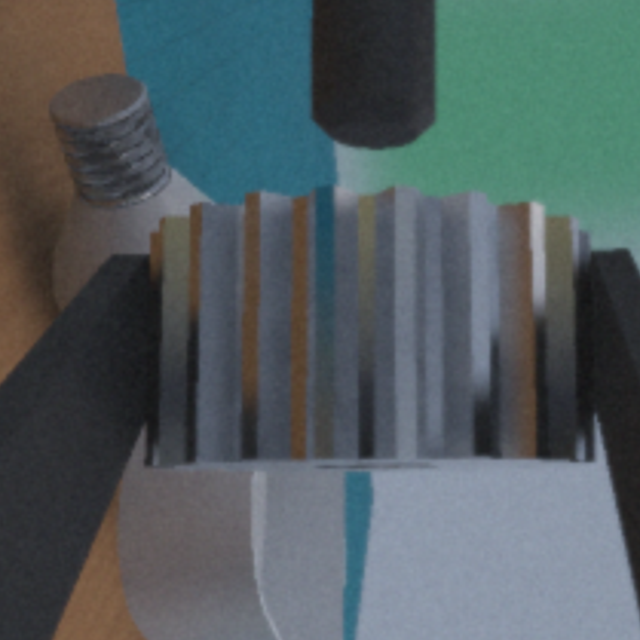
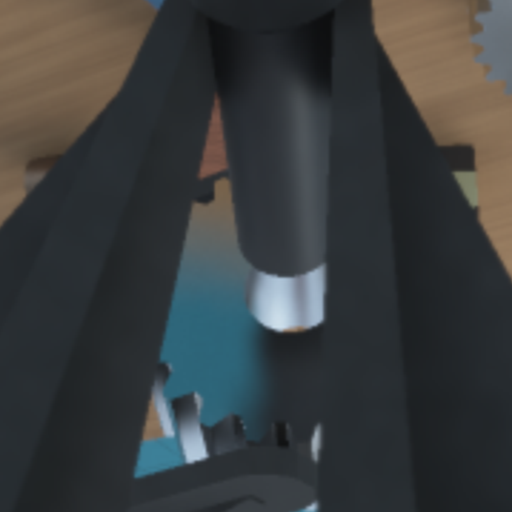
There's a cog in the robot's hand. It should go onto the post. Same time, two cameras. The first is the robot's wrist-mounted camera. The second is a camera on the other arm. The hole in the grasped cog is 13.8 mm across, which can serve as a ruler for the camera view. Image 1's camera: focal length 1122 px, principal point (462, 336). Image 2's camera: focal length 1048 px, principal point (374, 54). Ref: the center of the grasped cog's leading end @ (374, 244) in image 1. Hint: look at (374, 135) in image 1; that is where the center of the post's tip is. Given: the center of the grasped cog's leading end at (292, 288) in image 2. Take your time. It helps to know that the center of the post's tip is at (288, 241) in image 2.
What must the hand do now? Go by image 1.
It's lined up and straight, so guide it straight on.
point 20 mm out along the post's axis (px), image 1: (374, 319)
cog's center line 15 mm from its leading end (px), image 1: (374, 385)
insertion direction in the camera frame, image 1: [-0.01, -0.99, 0.14]
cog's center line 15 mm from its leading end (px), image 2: (296, 339)
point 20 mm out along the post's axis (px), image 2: (294, 317)
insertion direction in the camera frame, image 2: [0.02, -0.69, -0.72]
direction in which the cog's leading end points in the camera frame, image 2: [0.01, -0.69, -0.72]
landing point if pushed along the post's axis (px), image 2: (288, 241)
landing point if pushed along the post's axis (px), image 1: (373, 135)
